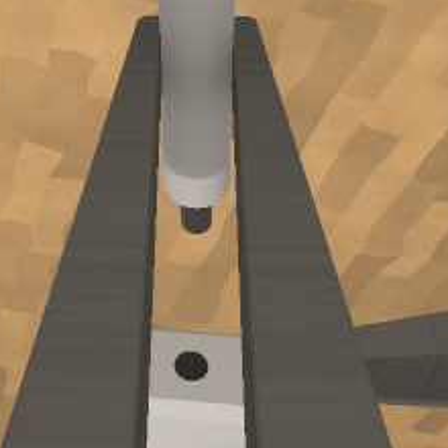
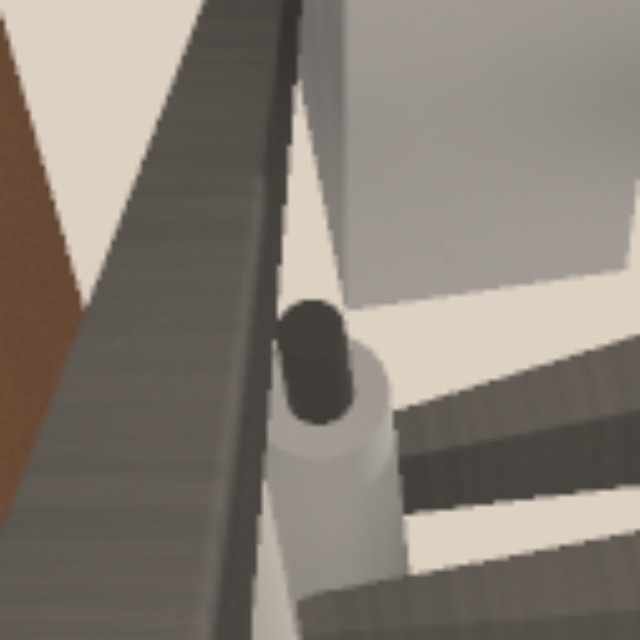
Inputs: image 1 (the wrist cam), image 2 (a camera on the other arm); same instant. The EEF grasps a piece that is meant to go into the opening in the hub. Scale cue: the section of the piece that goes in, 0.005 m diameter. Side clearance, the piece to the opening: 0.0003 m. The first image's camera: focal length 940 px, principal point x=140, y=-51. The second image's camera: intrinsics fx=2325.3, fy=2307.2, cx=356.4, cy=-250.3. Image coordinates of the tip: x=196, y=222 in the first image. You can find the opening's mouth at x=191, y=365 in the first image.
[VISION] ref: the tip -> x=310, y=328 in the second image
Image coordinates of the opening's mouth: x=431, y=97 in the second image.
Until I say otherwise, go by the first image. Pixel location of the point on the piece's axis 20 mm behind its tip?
x=196, y=131
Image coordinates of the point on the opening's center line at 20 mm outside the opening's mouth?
x=195, y=281
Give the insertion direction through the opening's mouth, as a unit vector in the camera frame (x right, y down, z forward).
[-0.01, 0.87, 0.49]
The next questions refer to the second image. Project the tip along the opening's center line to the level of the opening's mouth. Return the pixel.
x=305, y=109
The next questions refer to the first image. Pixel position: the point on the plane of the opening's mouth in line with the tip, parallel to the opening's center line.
x=191, y=325
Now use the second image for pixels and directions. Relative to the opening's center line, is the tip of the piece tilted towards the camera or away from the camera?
Towards
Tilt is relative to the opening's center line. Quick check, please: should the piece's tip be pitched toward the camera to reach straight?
No
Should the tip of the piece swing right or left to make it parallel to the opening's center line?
Right
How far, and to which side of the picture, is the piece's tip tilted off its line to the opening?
4° to the left
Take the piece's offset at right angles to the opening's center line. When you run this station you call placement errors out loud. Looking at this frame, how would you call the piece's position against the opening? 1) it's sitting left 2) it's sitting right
1
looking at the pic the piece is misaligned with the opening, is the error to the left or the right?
to the left
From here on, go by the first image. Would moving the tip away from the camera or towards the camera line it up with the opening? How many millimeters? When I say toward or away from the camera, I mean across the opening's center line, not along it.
8 mm towards
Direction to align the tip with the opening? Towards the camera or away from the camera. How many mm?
8 mm towards
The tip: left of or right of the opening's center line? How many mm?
0 mm
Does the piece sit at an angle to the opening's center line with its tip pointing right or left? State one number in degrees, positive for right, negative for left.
2
